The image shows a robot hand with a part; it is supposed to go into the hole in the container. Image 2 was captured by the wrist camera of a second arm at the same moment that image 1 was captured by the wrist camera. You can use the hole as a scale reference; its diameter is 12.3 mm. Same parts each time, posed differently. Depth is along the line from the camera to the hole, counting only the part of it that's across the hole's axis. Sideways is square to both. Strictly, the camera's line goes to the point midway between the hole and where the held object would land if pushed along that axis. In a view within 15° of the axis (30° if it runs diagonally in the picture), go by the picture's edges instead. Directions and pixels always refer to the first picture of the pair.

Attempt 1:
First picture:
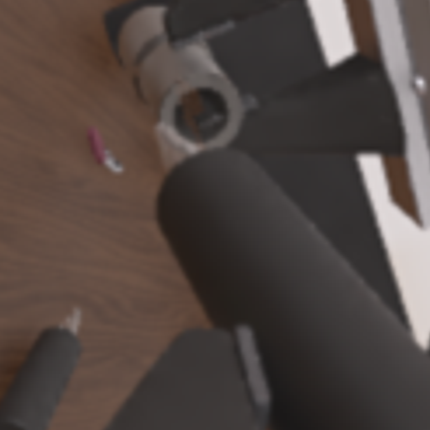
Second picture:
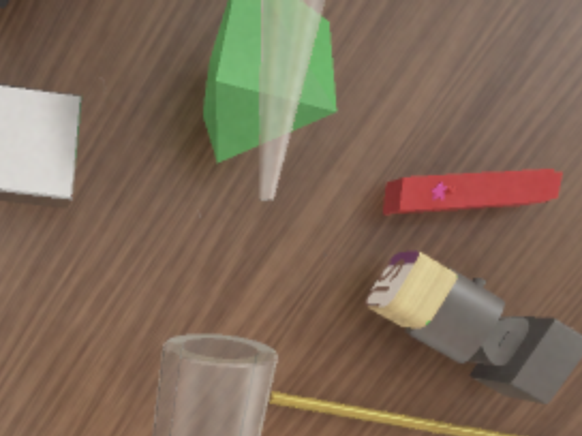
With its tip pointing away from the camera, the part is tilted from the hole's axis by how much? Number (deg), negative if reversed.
-5

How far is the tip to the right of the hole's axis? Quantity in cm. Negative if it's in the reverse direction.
-0.85
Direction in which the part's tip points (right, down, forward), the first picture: [-0.14, -0.50, 0.86]

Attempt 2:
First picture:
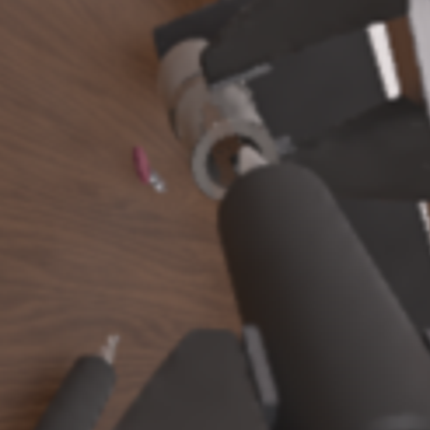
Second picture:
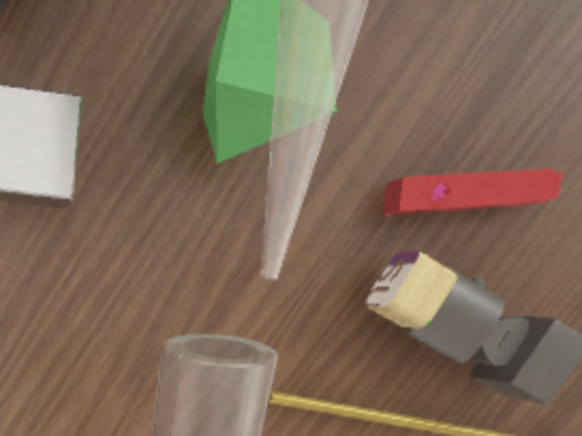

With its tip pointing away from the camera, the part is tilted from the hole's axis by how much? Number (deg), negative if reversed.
1

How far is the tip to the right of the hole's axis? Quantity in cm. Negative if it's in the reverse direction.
0.31
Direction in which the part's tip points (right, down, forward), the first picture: [0.04, -0.46, 0.89]

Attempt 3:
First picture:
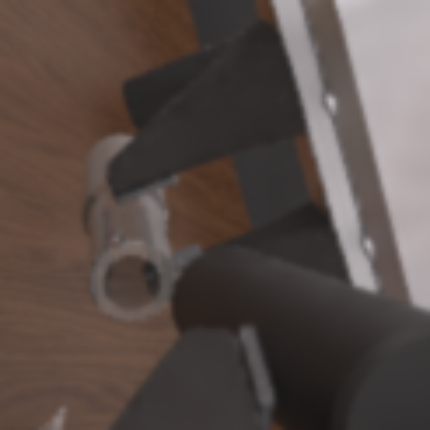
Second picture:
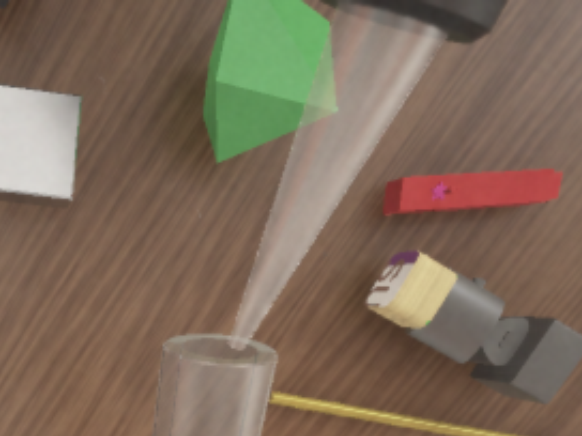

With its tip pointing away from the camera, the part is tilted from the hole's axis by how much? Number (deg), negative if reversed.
14

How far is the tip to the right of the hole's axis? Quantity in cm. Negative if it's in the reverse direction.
1.03
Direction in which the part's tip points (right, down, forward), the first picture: [-0.09, -0.19, 0.98]

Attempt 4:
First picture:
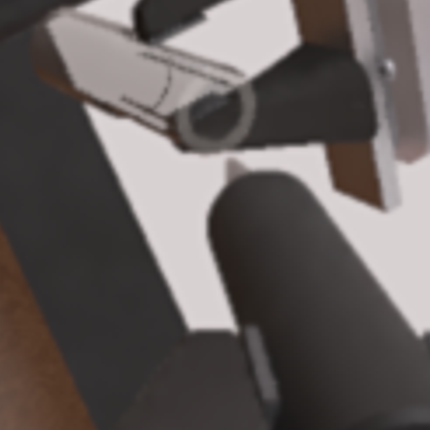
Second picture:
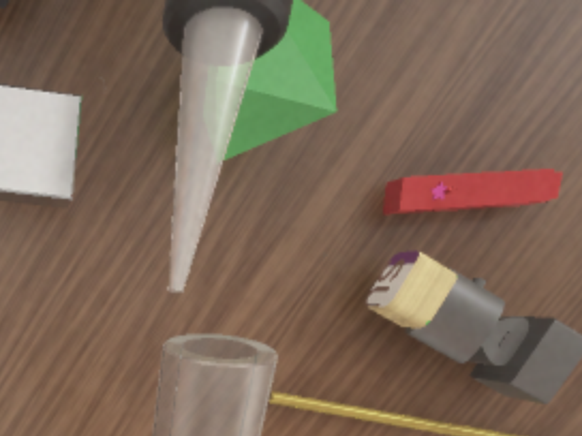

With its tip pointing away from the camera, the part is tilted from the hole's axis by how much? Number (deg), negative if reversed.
20

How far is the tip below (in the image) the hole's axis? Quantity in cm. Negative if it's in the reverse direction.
0.78
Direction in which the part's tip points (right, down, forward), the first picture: [0.01, -0.44, 0.90]

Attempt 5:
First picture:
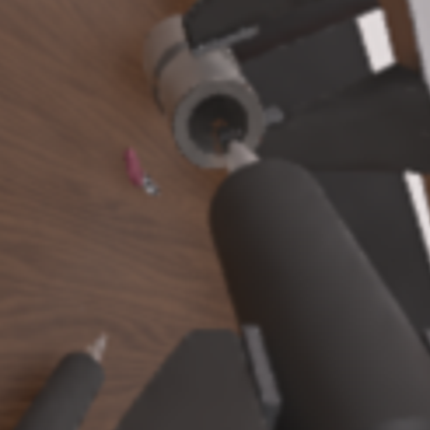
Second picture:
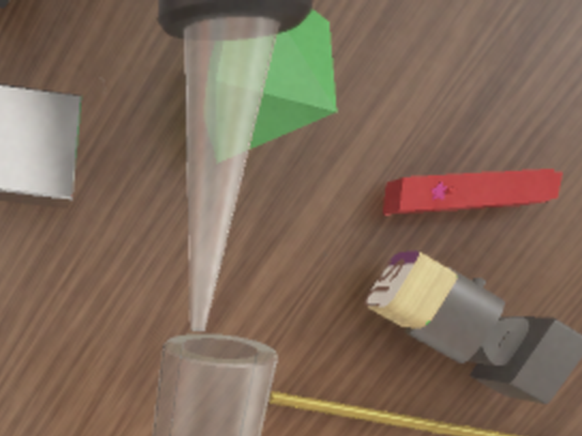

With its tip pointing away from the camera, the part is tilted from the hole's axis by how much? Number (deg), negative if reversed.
-2

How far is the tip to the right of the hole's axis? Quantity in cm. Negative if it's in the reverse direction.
0.07
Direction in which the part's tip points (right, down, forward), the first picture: [0.02, -0.47, 0.88]

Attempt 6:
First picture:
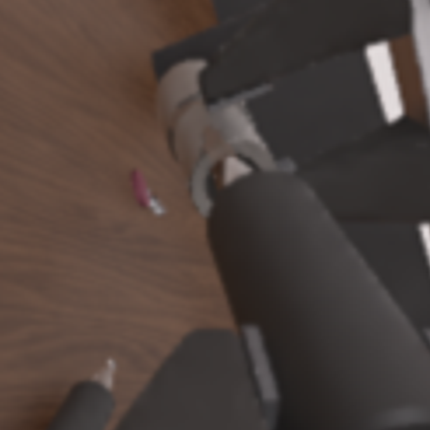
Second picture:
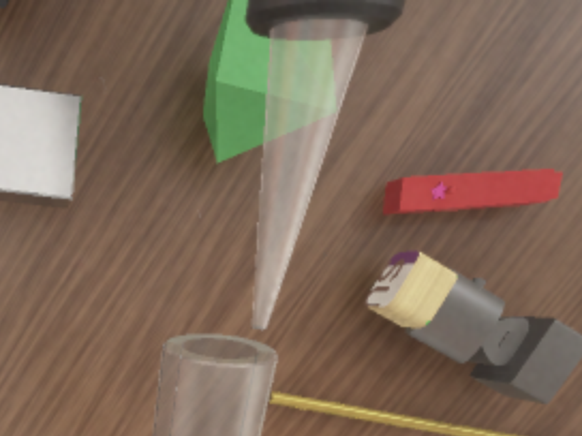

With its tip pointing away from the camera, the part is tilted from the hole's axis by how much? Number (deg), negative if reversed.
0
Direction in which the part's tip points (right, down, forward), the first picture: [0.01, -0.44, 0.90]
